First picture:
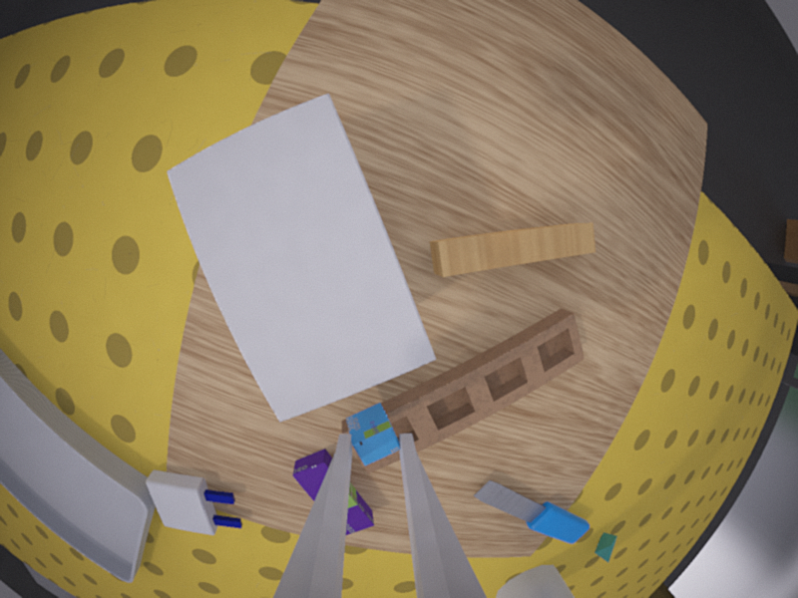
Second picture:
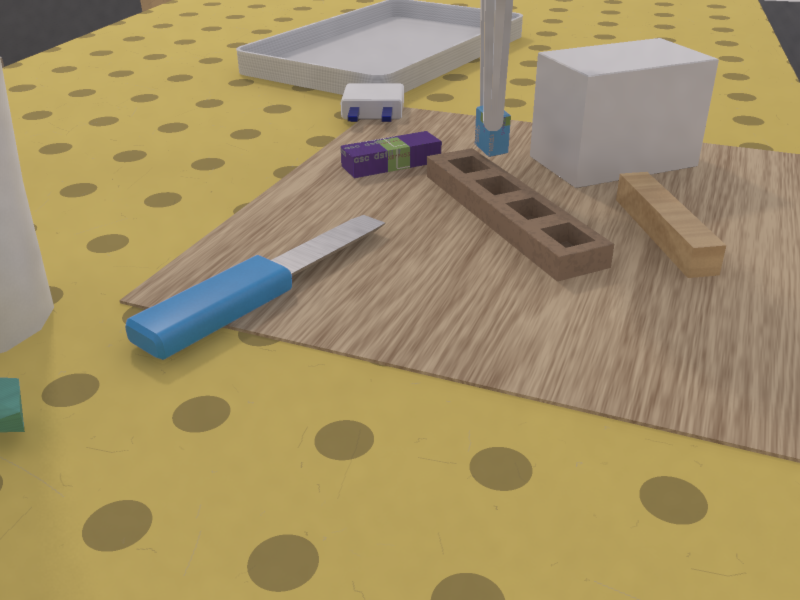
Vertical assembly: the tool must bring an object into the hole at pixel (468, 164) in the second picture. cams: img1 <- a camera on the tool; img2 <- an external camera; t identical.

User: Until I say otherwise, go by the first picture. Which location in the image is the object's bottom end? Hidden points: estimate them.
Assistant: x=368, y=419

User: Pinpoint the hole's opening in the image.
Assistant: x=393, y=437

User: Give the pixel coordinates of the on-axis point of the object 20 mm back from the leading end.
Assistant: x=376, y=443

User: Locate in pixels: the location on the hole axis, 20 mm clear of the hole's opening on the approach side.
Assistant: x=400, y=461

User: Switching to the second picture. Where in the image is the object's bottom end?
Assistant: x=491, y=149

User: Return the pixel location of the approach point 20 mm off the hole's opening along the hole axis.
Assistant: x=470, y=129

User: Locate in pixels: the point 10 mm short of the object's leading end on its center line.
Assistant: x=492, y=132

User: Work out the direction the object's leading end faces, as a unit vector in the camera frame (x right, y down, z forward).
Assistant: [0.01, 0.79, 0.61]

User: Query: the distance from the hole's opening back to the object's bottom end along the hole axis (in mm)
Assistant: 3.8 mm

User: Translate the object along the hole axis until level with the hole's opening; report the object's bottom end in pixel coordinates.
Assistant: x=490, y=155

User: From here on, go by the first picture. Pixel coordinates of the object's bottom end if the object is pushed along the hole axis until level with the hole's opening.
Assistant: x=367, y=415

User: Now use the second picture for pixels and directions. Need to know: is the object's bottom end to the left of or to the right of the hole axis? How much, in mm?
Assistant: right, 11.8 mm

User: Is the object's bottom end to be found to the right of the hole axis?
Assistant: yes

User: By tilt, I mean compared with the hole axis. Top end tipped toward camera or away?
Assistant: toward

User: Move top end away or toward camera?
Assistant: away

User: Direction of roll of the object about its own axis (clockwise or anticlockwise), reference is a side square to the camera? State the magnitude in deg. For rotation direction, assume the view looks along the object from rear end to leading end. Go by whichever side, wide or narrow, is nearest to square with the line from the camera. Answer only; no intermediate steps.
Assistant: anticlockwise, 29°

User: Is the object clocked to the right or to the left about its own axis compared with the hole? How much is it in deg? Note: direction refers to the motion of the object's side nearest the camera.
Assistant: left, 2°

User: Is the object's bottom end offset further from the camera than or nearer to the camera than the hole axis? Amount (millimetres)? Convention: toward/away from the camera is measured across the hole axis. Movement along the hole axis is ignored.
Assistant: further, 13.4 mm

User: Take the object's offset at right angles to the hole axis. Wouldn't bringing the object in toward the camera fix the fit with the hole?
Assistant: Yes

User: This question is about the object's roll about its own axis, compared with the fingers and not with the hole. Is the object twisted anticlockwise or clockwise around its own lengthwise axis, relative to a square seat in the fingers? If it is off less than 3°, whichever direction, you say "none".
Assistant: anticlockwise
